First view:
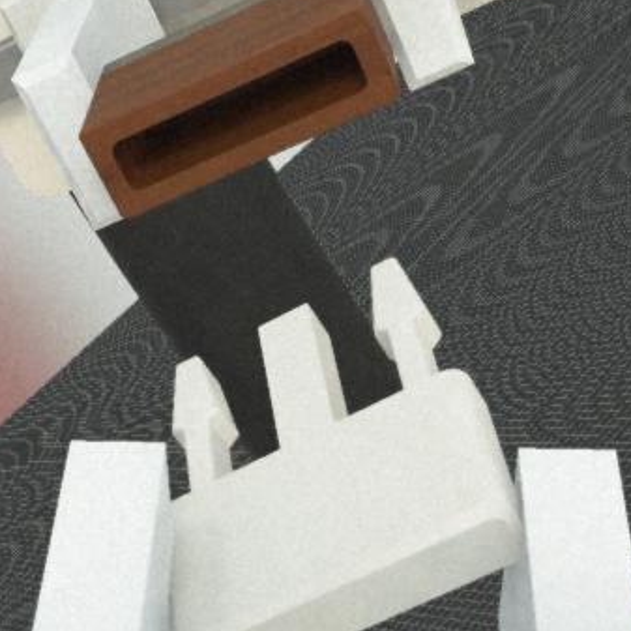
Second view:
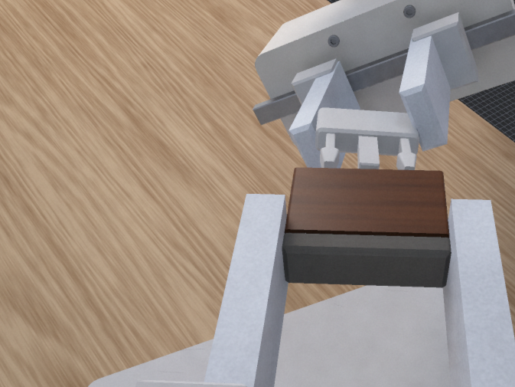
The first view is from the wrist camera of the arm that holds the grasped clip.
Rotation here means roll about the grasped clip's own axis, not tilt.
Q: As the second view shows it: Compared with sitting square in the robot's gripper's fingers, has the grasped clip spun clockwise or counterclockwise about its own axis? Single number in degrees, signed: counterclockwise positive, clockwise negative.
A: -27

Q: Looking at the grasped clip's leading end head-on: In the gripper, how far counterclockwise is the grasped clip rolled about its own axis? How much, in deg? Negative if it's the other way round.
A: -27

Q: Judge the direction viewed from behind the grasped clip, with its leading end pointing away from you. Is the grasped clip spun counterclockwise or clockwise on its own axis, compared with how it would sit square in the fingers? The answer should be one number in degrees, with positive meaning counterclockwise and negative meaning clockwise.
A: 27
